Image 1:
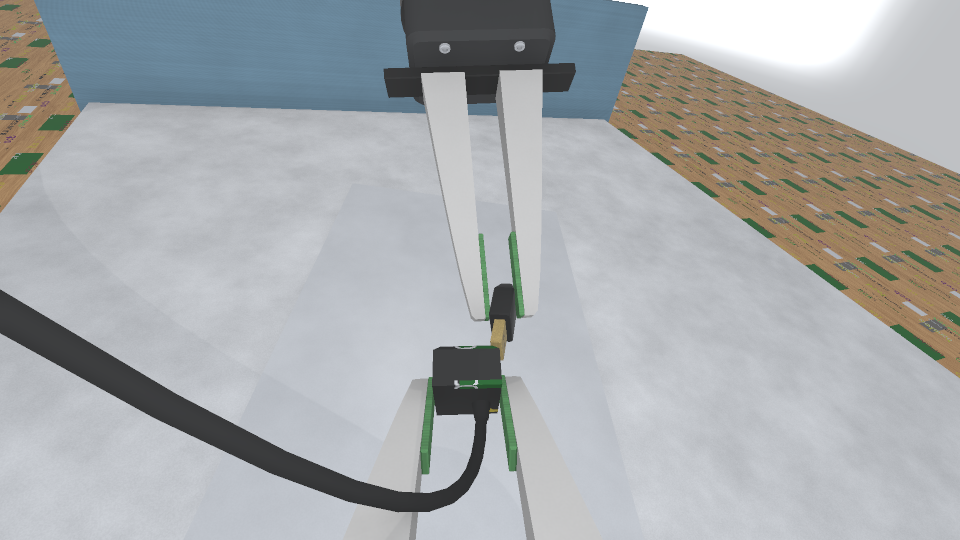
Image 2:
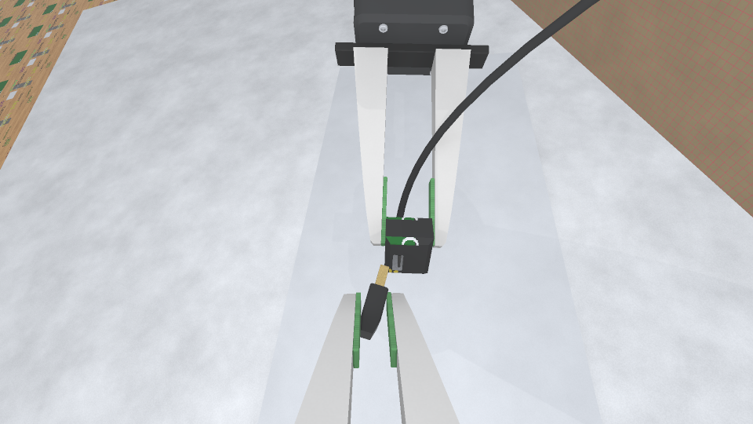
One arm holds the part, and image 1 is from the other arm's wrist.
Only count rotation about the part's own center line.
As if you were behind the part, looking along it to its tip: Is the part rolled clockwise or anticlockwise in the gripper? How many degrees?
7° clockwise
